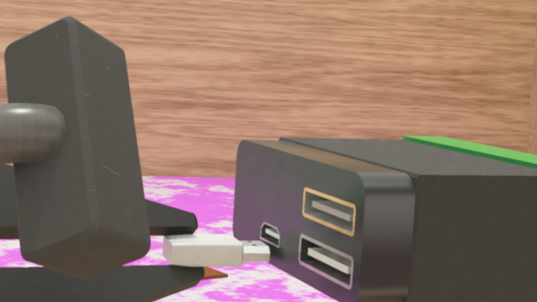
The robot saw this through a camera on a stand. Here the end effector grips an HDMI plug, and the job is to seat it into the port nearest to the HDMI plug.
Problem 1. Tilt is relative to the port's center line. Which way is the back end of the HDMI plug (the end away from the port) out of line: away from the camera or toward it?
Away from the camera
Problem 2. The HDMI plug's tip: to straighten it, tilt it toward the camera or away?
Away, by 7°.
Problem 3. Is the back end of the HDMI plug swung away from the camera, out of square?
Yes
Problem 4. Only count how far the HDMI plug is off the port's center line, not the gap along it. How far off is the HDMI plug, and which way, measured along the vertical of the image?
5.2 mm toward the bottom
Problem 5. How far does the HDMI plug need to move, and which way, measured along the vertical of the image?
5.2 mm toward the top
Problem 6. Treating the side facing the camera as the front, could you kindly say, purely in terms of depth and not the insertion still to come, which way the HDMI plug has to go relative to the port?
Toward the front
